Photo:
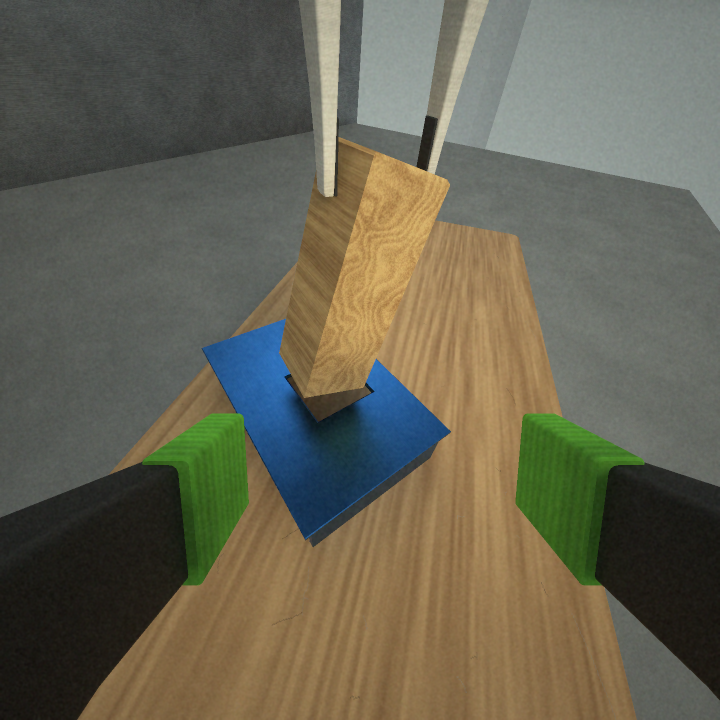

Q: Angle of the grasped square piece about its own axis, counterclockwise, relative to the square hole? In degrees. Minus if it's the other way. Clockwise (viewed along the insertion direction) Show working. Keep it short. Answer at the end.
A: Across its leading end, its midline runs from (292, 375) to (345, 368)
Matched to the square hole, that would run from (294, 378) to (343, 366)
So it's rolled about 7° clockwise
=> -7

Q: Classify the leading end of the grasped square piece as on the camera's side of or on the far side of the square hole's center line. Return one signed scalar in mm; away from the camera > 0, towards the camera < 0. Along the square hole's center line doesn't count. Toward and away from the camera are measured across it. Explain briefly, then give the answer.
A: Leading end at (320, 372), square hole at (328, 384)
Gap along the axis ≈ 12.1 mm
Pushed straight in, it lands at (320, 386)
Its miss has a component of 2.2 px towards the camera
Scale that way ≈ 1.37 px/mm
Offset = 2.2 / 1.37 = 1.6 mm
=> -1.6

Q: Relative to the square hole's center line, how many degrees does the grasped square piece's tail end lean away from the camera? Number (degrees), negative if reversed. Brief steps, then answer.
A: If it were straight, the grasped square piece would be seen about 42° from end-on
It's seen about 52° from end-on
Its tail end leans 52 - 42 = 10° away from the camera, so its leading end points towards the camera
=> 10

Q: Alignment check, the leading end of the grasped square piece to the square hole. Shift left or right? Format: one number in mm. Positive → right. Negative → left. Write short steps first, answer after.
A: Leading end at (320, 372), square hole at (328, 384)
Gap along the axis ≈ 12.1 mm
Pushed straight in, it lands at (320, 386)
Its miss has a component of 8.0 px left
Scale that way ≈ 1.78 px/mm
Offset = 8.0 / 1.78 = 4.5 mm
=> 4.5

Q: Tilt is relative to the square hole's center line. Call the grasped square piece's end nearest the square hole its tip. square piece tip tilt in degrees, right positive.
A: -14

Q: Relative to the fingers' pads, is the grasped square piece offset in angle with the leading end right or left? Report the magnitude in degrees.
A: 17 degrees left

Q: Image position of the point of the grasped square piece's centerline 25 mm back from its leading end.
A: (332, 333)

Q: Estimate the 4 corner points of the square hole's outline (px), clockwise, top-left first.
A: (286, 377), (337, 354), (372, 391), (318, 420)

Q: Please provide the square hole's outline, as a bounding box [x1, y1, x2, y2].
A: [286, 354, 372, 420]

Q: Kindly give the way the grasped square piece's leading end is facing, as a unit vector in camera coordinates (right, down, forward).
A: [-0.31, 0.78, 0.55]

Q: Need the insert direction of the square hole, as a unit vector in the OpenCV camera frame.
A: [-0.08, 0.70, 0.71]

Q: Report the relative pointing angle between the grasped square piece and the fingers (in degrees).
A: 17

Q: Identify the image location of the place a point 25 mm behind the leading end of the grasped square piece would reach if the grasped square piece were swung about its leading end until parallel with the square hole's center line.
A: (319, 336)

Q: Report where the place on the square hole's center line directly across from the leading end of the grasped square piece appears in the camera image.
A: (329, 369)
